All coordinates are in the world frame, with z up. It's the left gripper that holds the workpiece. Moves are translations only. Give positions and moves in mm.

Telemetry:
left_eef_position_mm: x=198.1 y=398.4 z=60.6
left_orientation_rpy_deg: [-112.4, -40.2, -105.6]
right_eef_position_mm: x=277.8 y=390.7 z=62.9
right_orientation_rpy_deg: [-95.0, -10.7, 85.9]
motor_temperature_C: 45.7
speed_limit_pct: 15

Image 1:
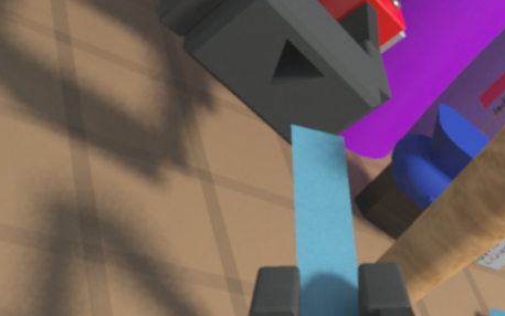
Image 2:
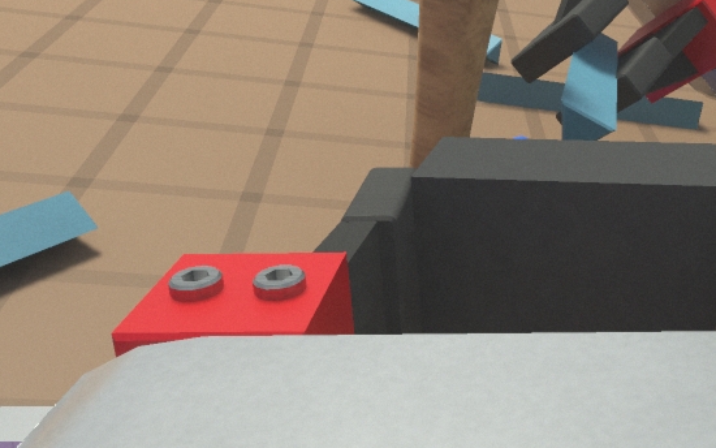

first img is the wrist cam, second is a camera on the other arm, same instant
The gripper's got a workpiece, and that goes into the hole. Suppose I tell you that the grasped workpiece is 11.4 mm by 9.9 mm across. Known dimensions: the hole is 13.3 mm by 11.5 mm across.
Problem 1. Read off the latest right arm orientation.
[-95.0, -10.7, 85.9]
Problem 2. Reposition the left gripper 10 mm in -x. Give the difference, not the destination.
x=-10.0 y=0.0 z=0.0
